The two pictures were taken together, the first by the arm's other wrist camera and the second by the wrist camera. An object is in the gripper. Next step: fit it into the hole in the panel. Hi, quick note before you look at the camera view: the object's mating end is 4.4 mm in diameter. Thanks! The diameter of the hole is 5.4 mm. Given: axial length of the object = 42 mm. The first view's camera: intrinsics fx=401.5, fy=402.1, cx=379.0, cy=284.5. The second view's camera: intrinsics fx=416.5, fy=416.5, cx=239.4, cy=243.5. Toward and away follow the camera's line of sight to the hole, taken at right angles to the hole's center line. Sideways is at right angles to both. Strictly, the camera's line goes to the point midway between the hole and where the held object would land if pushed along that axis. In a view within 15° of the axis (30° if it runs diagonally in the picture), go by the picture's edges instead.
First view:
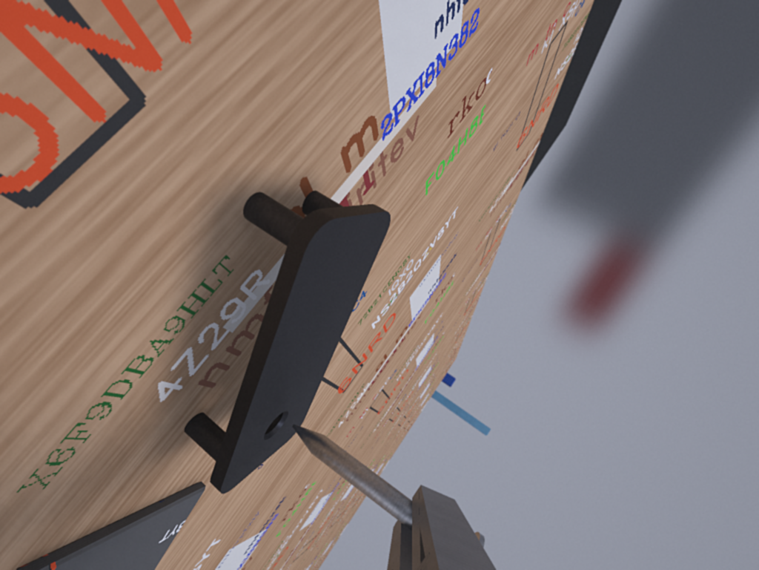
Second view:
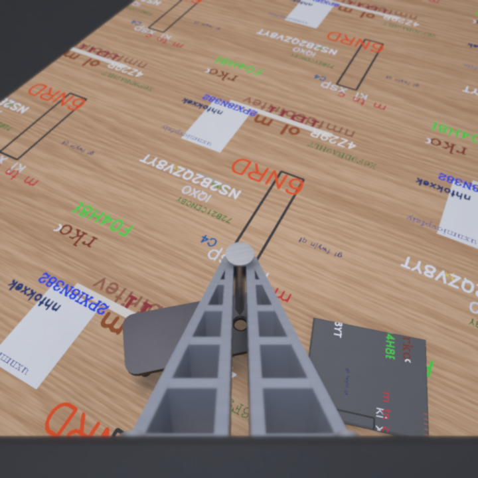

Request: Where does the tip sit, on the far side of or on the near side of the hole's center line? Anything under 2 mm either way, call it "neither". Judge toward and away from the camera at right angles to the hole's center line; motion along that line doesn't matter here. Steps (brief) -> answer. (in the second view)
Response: The second view: tip at (239, 314), hole at (240, 323)
The first view: tip at (293, 425), hole at (276, 425)
Let g be the gap along the axis, d the offset away from the second view's camera, and s the offset to the right in the second view
s ≈ -0.3 mm
In the second view it looks 3.6 mm out along the axis: 0.4 g + 0.92 d = 3.6
In the first view it looks 2.7 mm out along the axis: 0.96 g + 0.23 d + 0.18 s = 2.7
Solving: g = 2.2 mm, d = 3.0 mm
Answer: far side
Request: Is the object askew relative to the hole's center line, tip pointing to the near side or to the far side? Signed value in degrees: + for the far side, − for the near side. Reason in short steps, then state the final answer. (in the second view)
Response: If it were straight, the object would be seen about 24° from end-on
It's seen about 28° from end-on
Its tail end leans 28 - 24 = 4° to the far side, so its tip points to the near side
Answer: -4
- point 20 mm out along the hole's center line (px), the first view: (353, 490)
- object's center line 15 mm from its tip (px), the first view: (351, 469)
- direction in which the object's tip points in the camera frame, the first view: [-0.83, -0.51, 0.23]
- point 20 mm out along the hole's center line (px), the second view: (240, 301)
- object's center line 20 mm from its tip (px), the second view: (239, 288)
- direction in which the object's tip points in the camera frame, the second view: [0.00, 0.61, 0.79]
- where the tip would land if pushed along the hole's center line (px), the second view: (239, 316)
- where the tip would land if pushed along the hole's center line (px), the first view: (285, 418)
